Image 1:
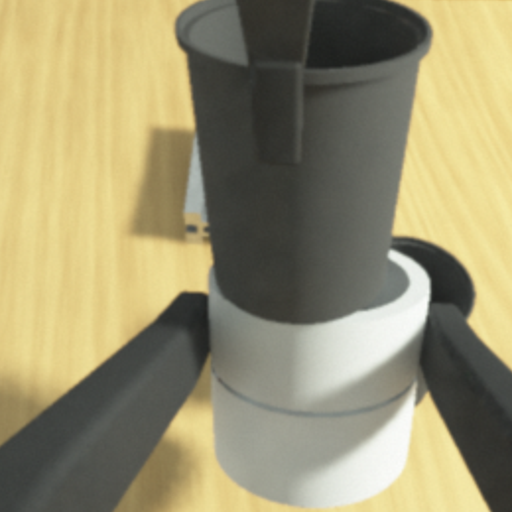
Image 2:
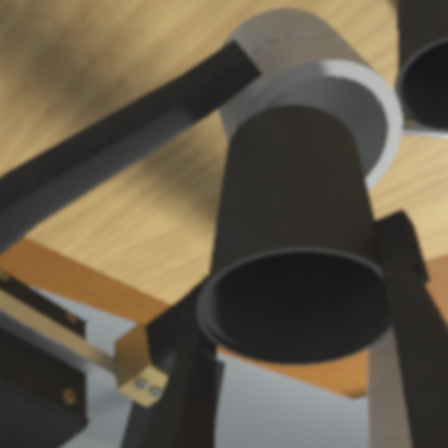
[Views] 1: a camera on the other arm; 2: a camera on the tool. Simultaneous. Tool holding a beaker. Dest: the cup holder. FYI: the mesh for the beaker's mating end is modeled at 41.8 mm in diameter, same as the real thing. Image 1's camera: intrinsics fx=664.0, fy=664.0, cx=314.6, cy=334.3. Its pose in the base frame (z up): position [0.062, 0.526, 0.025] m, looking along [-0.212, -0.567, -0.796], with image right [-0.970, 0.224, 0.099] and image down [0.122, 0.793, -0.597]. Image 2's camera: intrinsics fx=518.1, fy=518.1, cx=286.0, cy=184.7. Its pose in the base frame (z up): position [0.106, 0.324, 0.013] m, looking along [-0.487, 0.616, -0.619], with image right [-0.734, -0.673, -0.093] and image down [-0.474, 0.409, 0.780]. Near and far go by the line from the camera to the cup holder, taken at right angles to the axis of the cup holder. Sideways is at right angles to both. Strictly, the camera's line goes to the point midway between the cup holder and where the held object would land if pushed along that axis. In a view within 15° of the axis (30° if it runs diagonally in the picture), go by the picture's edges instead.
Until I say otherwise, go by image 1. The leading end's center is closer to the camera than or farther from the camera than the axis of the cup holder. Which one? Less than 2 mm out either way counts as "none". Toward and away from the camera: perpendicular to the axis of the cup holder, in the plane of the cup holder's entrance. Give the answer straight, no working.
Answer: closer
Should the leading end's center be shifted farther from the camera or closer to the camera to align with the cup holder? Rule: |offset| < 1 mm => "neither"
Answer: farther
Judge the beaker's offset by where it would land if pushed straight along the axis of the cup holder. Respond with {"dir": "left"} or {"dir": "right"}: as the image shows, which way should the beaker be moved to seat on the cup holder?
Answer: {"dir": "right"}
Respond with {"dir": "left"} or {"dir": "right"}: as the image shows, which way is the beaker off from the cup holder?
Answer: {"dir": "left"}
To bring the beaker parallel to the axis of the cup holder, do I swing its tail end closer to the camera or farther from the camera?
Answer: farther
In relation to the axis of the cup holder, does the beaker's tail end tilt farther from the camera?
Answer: no
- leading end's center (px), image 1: [300, 268]
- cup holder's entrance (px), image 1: [319, 273]
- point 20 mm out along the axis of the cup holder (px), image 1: [322, 199]
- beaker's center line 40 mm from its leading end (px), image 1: [302, 110]
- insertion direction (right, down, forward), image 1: [-0.04, 0.88, 0.47]
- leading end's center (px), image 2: [292, 160]
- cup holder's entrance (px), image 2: [320, 144]
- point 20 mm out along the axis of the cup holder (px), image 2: [339, 177]
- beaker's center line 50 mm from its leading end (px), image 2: [298, 290]
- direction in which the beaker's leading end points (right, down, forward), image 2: [-0.02, -0.67, 0.74]
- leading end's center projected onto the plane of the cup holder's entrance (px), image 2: [288, 151]
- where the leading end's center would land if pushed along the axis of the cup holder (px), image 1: [299, 288]
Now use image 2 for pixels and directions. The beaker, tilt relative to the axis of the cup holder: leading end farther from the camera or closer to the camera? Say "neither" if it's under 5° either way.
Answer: neither
